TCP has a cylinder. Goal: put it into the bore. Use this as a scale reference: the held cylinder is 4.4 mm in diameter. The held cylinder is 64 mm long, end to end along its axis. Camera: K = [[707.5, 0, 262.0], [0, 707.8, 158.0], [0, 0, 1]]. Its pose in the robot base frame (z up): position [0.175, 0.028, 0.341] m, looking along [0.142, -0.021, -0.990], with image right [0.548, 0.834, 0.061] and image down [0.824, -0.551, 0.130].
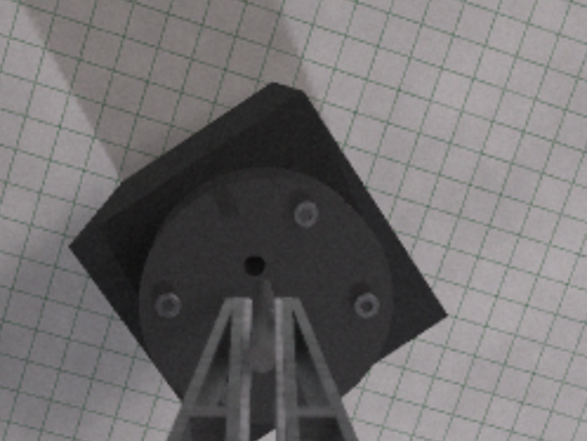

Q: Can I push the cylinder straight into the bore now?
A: No. Tilt the cylinder's rear end 2 degrees right and 8 degrees farther from the camera, pivoting on its tip. Shift the cylinder 1.0 mm left and 2.7 mm closer to the camera. Then guide it straight in.
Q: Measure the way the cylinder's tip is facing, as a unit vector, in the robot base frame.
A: [0.14, -0.02, -0.99]
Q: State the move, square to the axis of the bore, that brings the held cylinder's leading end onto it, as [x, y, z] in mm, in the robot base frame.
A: [-2.9, 0.2, 0.0]
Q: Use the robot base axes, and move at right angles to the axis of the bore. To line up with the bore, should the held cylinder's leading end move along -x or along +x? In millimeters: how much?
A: -x, 2.9 mm
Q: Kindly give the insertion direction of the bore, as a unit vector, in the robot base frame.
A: [0.00, 0.00, -1.00]
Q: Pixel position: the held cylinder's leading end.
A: (262, 287)
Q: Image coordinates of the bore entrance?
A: (254, 265)
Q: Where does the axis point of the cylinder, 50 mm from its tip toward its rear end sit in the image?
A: (262, 337)
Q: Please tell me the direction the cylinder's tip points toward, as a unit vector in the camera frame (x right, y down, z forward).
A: [0.00, 0.00, 1.00]
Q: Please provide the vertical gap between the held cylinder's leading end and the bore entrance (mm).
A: 10.5 mm
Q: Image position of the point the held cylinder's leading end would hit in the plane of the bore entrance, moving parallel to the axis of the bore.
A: (260, 274)
